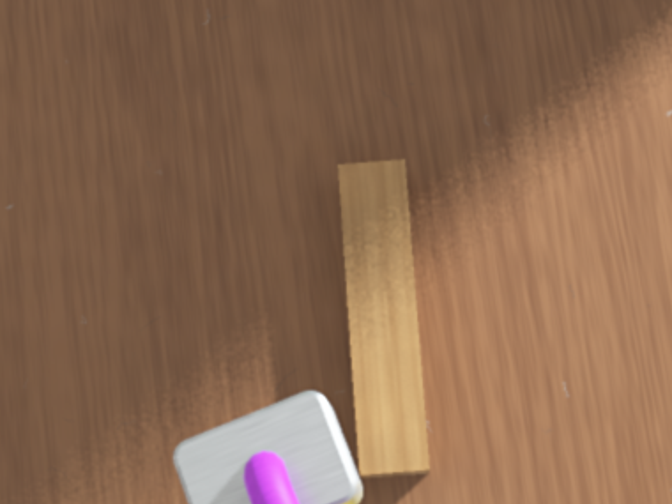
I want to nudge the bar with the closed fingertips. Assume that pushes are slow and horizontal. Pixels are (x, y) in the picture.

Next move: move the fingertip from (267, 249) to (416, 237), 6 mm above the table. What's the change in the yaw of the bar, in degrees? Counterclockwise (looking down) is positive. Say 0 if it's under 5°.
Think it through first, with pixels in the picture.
In the picture, it goes mostly right.
The center of mass is at (383, 317).
The push's line passes above the center of mass.
Pushing right, above the center of mass, turns it clockwise.
Answer: -35
